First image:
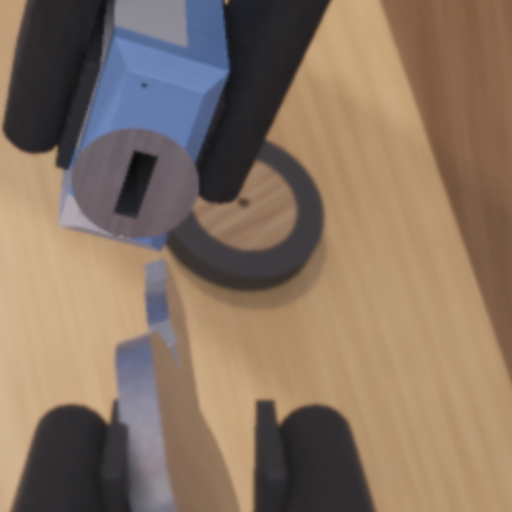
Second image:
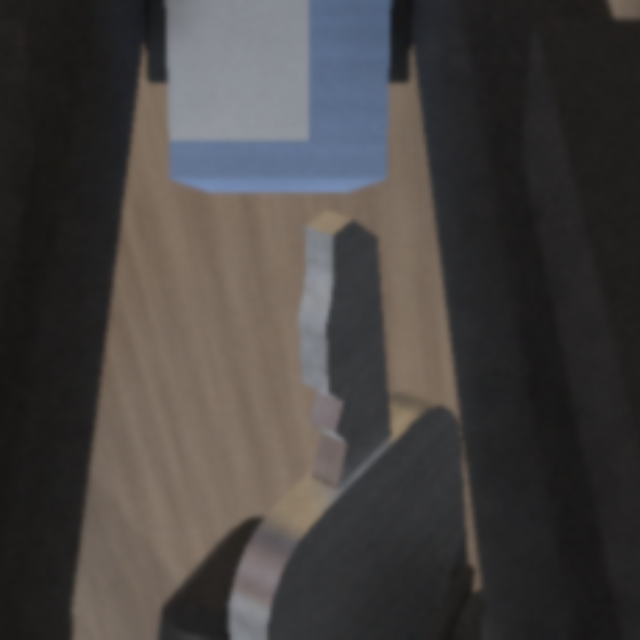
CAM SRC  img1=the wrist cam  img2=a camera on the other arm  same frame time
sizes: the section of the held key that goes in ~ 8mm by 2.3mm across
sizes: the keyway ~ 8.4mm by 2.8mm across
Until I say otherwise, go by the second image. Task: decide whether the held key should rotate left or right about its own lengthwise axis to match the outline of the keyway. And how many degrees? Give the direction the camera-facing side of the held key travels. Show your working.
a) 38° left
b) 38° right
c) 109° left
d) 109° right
Across its tip, its midline runs from (315, 217) to (342, 227)
Matched to the keyway, that would run from (312, 223) to (345, 221)
So it's rolled about 38° left
Final answer: b

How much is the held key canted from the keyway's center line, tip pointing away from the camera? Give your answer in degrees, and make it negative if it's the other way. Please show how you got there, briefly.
Tip at (328, 222)
30 mm back along its center line: (357, 570)
If it were straight, that would be at (325, 572)
The difference has a component of 0.9 px away from the camera
At about 10.02 px/mm, that's 0.9 / 10.02 = 0.1 mm
Its rear end leans asin(0.1 / 30) = 0° that way
Final answer: 0

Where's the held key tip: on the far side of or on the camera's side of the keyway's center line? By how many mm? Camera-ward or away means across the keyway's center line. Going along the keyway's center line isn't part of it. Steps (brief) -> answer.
The second image: tip at (328, 222), keyway at (283, 90)
The first image: tip at (158, 269), keyway at (135, 185)
Let g be the gap along the axis, d the offset away from the second image's camera, and s the offset to the right in the second image
s ≈ 3.1 mm
In the second image it looks 9.0 mm out along the axis: 0.89 g - 0.46 d + 0.01 s = 9.0
In the first image it looks 8.5 mm out along the axis: 0.54 g + 0.81 d + 0.22 s = 8.5
Solving: g = 11.2 mm, d = 2.2 mm
Final answer: 2.2 mm to the far side
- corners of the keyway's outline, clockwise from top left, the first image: (134, 149), (158, 156), (136, 219), (113, 213)
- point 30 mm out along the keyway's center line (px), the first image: (135, 366)
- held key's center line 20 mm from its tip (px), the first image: (177, 401)
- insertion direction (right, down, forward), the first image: [-0.05, -0.73, 0.68]
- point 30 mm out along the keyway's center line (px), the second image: (282, 466)
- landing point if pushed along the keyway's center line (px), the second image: (330, 75)
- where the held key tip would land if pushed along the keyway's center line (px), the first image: (157, 207)

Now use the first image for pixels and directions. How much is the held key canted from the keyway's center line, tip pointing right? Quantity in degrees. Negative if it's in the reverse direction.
-4

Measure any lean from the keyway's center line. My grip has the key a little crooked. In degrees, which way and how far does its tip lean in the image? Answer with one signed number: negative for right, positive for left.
4°

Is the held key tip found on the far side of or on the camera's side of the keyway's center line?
far side

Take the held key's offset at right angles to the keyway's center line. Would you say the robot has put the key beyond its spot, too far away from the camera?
Yes

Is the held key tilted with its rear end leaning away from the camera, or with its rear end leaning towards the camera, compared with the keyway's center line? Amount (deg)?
1° away

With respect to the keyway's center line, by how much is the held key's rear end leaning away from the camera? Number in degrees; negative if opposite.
+1
